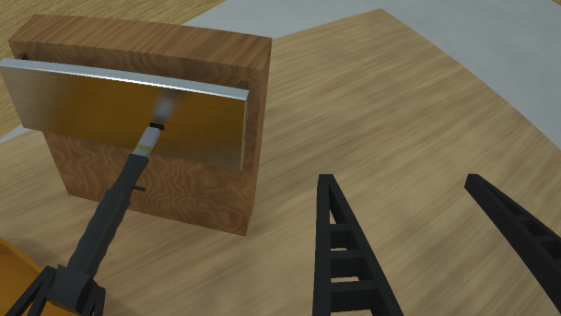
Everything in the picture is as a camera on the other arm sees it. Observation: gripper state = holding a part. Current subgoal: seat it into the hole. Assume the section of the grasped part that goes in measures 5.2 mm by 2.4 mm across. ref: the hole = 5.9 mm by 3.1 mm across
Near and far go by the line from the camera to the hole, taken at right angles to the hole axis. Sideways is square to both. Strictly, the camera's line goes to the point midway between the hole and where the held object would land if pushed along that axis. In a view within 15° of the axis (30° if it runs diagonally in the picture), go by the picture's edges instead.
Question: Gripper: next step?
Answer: Swing the part's back end 5 deg nearer to the camera, pivoting on its tip. Turn it 4 deg clockwise, as seen from its back end. Move the part 1 mm further from the camera. Then slide it straight in.
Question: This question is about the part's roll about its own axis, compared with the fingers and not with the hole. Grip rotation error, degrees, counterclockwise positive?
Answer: +16°
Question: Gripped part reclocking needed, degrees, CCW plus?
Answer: -16°
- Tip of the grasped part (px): (154, 129)
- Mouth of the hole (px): (157, 126)
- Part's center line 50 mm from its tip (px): (94, 243)
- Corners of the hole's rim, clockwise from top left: (149, 122), (163, 124), (164, 130), (150, 128)
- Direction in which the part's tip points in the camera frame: [0.33, -0.79, 0.52]
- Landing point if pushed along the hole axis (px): (156, 124)
